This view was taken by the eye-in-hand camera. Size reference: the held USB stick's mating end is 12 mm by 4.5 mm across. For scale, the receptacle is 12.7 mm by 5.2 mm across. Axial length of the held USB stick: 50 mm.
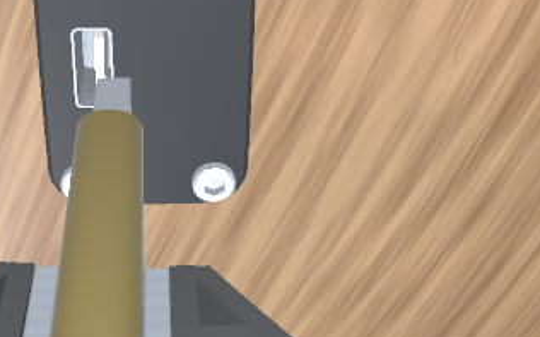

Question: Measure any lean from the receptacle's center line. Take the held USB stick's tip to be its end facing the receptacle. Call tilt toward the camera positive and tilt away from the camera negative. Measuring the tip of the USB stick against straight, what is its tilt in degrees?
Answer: +3°
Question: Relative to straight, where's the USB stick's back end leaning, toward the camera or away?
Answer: It's leaning away from the camera.
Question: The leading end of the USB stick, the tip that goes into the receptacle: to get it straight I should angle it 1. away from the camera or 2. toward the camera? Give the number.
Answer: 1
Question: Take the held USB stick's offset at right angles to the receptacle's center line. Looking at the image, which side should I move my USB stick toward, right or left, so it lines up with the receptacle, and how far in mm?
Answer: Left, 3.6 mm
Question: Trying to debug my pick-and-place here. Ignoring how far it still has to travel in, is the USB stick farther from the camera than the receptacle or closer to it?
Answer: Farther
